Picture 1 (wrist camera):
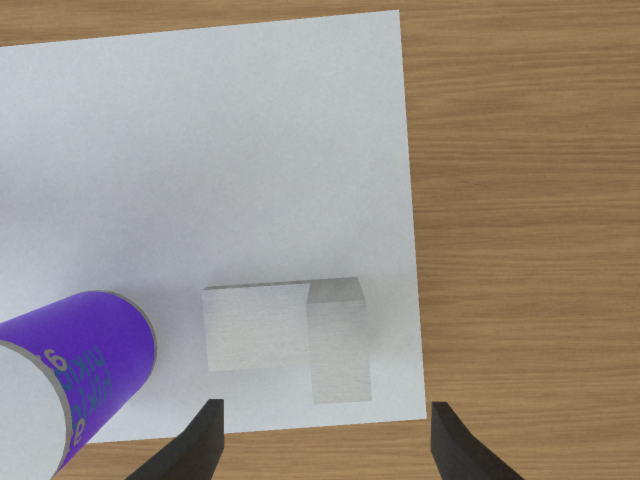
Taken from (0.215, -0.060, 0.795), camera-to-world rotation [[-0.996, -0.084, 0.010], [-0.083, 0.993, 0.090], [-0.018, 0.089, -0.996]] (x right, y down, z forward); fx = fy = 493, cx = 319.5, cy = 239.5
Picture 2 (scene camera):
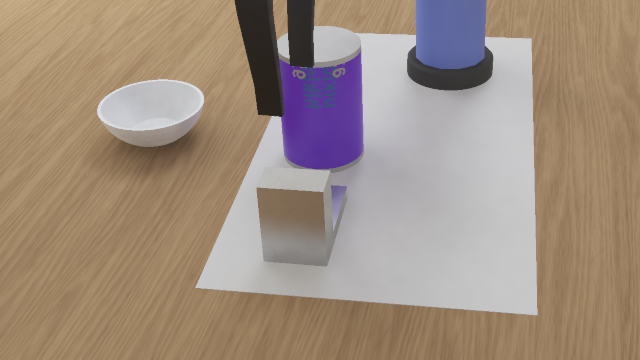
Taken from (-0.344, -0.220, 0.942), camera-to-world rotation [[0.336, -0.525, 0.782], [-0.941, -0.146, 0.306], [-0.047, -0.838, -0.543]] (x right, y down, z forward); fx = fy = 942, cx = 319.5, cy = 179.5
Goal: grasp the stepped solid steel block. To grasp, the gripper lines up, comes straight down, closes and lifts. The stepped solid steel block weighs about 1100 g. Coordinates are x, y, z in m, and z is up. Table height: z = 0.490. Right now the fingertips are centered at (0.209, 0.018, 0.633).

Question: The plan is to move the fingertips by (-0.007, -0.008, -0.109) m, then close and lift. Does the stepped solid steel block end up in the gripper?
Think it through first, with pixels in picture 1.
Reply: Open fingertips: (278, 321) and (404, 322)
Their height above the table: 0.033 m
Way in: clear.
The fingers overlap it by 0.036 m from their tips.
Width at the pads: 0.029 m
Once gripped, the pads press on it head-on.
Weight: about 1100 g
Center of mass: (314, 330), 0.015 m horizontally from the middle of where it's gripped
The pads can hold that.
Answer: Yes.

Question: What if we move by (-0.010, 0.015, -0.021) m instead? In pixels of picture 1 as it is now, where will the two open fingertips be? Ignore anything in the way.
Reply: (258, 437) and (441, 439)

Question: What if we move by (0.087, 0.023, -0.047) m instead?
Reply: (48, 408) and (207, 410)

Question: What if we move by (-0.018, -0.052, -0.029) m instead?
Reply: (292, 266) and (474, 267)

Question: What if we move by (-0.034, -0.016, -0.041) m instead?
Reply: (327, 351) and (496, 353)

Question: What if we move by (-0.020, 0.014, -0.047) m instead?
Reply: (288, 409) and (450, 411)

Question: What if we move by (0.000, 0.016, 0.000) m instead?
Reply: (221, 467) and (426, 470)

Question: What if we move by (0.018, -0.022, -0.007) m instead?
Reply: (182, 350) and (382, 352)
